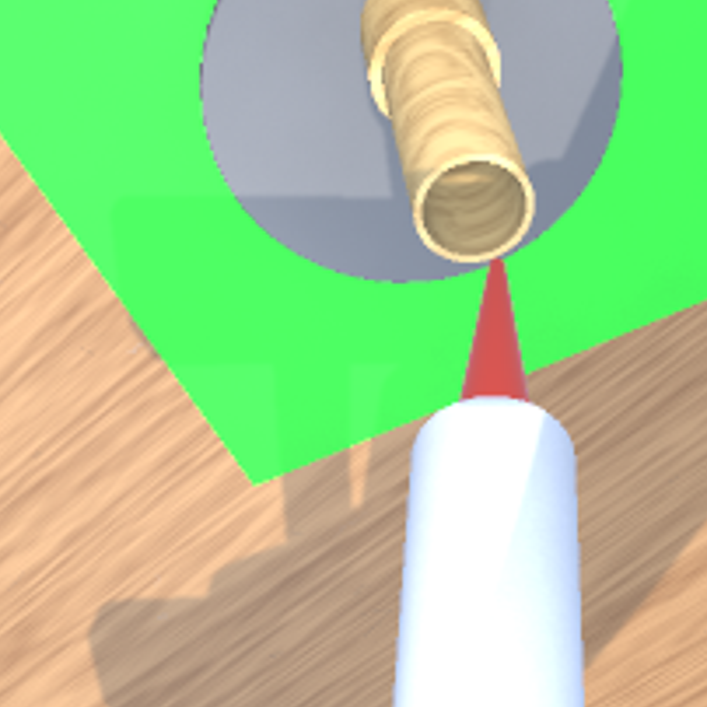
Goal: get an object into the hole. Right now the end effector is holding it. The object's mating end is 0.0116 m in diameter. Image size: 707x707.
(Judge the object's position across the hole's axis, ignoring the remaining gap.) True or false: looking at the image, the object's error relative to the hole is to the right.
True

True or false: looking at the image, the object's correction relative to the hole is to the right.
False

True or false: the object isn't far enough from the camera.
True

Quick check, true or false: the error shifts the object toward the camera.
True

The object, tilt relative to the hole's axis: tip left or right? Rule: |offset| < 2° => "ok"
right

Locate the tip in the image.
(497, 264)

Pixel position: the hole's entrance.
(474, 209)

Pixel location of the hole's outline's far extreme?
(487, 253)

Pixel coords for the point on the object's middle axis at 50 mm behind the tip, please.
(492, 498)

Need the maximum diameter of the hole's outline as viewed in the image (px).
106 px

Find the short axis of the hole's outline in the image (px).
93 px

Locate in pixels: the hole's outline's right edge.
(525, 193)

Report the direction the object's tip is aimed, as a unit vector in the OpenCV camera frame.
[0.00, -0.76, 0.65]

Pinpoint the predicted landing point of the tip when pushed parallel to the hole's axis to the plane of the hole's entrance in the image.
(477, 198)

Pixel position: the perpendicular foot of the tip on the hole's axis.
(493, 275)

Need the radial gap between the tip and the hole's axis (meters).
0.0019 m
